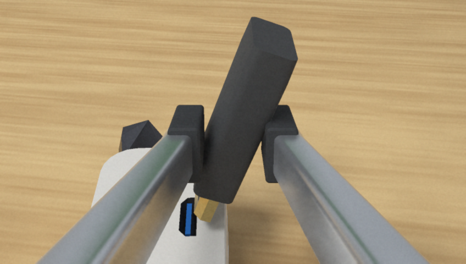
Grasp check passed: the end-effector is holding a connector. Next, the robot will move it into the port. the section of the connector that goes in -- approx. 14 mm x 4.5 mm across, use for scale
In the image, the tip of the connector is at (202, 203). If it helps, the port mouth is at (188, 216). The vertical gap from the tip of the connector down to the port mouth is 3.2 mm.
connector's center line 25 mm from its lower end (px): (234, 129)
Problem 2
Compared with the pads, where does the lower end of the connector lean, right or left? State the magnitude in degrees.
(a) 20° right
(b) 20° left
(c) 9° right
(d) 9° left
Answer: b
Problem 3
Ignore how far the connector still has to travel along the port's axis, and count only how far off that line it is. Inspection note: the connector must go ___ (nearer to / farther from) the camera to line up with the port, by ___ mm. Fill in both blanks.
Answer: Nearer to, 1.1 mm
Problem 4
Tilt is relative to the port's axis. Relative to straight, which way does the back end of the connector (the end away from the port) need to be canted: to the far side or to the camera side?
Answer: Camera side
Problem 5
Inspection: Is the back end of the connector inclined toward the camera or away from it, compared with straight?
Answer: The back end is inclined 2° away from the camera.
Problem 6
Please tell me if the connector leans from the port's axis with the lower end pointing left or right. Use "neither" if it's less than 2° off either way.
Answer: left
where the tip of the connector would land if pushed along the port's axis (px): (203, 211)
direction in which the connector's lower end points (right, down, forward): [-0.34, 0.79, 0.51]
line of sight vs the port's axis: 44°
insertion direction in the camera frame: [0.03, 0.79, 0.61]
